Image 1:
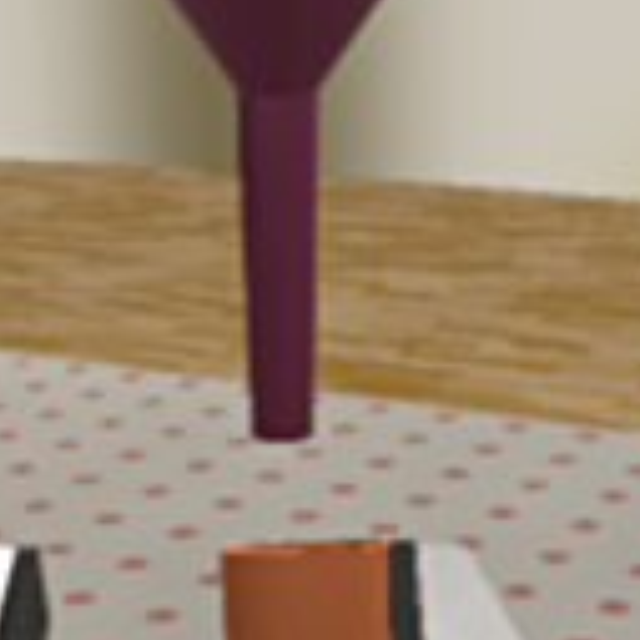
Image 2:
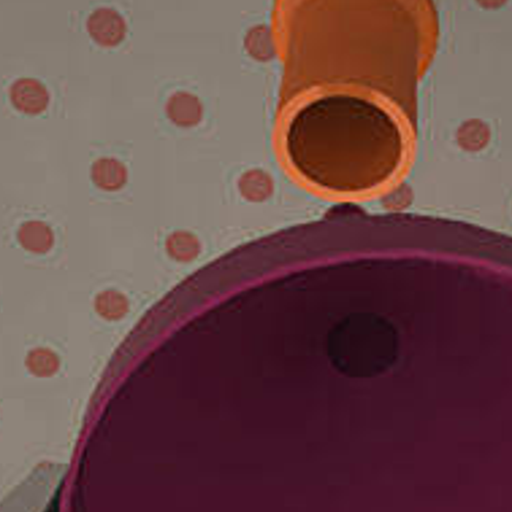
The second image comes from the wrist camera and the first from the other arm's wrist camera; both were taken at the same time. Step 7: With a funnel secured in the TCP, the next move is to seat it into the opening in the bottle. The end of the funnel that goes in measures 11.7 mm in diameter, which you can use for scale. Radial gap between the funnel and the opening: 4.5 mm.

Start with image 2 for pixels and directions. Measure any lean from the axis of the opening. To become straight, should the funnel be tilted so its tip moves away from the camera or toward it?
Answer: It should be tilted so its tip moves toward the camera.

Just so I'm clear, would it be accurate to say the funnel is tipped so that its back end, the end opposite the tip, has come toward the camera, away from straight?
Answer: Yes

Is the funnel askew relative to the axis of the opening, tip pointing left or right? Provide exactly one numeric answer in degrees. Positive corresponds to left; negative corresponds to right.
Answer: 4

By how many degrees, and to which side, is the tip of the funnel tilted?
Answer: 4° to the left

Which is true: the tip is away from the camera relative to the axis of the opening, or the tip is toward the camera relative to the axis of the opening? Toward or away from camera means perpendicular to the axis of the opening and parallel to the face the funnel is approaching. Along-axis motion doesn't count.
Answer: away

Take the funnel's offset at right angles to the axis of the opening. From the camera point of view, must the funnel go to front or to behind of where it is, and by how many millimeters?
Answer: To front, 6.2 mm
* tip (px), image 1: (282, 432)
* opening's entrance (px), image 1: (311, 545)
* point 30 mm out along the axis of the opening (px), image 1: (301, 330)
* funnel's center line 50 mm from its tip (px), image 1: (277, 83)
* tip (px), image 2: (346, 227)
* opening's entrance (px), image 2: (344, 145)
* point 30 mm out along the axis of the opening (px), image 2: (334, 251)
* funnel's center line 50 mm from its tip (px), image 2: (363, 348)
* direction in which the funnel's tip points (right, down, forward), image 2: [-0.15, -0.45, 0.88]
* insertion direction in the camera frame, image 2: [-0.03, -0.73, 0.69]
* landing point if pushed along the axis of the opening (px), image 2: (351, 174)
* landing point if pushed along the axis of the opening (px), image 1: (288, 544)

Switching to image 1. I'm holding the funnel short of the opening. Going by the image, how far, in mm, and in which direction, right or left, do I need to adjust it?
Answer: 3.3 mm, right

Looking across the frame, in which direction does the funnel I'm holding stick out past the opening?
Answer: To the left.

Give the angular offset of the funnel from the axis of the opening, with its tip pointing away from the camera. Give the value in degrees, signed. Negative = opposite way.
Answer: 20

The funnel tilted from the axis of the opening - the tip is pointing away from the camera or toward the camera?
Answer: away

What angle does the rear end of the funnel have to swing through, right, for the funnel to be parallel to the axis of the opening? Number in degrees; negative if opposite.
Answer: -2
